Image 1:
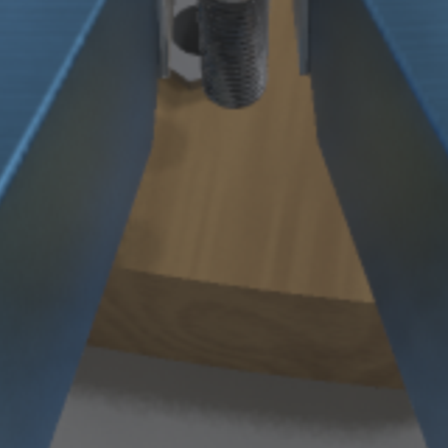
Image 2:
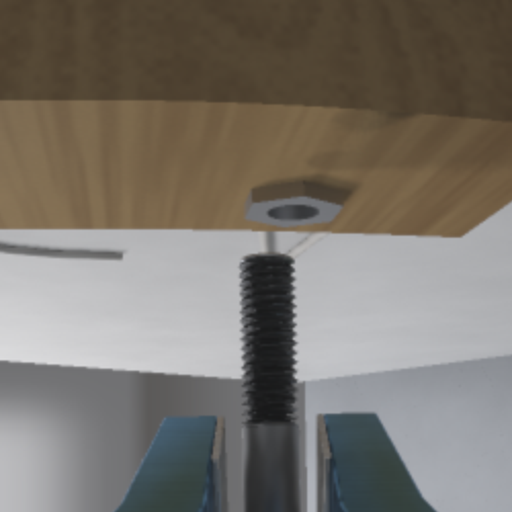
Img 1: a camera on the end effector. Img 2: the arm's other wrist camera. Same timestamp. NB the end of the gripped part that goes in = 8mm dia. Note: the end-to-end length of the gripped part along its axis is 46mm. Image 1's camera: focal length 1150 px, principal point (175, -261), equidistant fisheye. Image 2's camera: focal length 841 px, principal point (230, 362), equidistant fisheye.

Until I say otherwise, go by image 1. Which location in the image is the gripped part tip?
(234, 82)

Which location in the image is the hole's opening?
(200, 29)

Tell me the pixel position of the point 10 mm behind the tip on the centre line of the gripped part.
(233, 38)

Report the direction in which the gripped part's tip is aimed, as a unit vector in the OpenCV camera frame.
[0.05, 0.74, 0.68]

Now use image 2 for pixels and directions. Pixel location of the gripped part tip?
(266, 259)

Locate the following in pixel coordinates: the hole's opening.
(293, 212)

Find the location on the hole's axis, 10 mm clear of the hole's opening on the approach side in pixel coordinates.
(295, 273)

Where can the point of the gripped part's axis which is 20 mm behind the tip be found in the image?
(270, 403)

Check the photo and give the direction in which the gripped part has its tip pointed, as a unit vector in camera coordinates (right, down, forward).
[-0.02, -0.99, 0.13]

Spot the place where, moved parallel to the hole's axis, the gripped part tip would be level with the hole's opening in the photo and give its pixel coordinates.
(264, 181)

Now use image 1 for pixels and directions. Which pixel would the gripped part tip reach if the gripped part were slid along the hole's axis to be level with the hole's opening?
(235, 127)

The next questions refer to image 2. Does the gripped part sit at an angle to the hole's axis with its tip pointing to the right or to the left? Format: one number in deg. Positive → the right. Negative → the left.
0

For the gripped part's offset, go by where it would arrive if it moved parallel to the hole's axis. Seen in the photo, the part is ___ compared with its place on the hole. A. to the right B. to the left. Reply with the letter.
B

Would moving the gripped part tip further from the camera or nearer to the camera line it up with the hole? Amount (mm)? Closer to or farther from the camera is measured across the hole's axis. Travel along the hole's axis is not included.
15.3 mm further
